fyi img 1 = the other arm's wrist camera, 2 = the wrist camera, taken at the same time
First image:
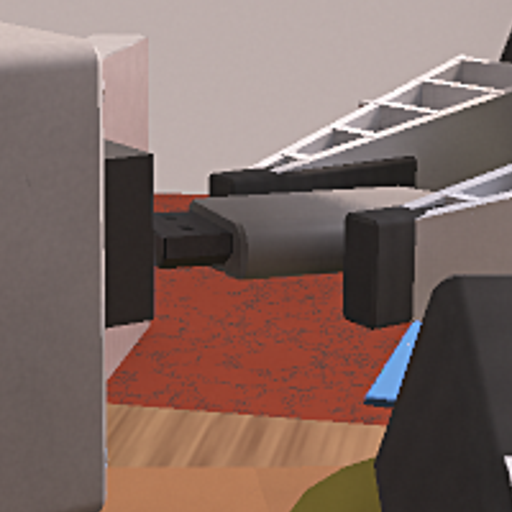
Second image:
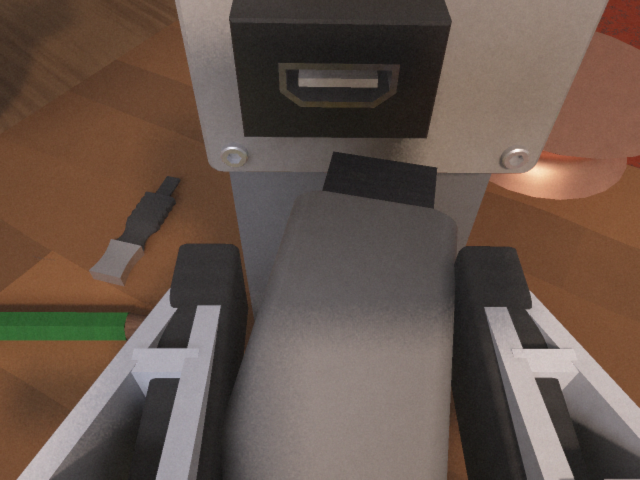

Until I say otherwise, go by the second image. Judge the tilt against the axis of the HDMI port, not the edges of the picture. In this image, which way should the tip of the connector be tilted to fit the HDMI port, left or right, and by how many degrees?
Left, 12 degrees

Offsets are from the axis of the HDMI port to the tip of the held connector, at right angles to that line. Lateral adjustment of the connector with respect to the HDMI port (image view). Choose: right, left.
Left

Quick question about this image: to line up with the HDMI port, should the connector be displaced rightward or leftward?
It should be displaced leftward.

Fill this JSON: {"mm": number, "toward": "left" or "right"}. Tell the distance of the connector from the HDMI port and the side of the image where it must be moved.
{"mm": 5.1, "toward": "left"}

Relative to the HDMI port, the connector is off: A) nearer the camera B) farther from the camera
B

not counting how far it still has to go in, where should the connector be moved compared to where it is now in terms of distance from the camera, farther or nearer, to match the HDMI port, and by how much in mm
nearer, 7.1 mm
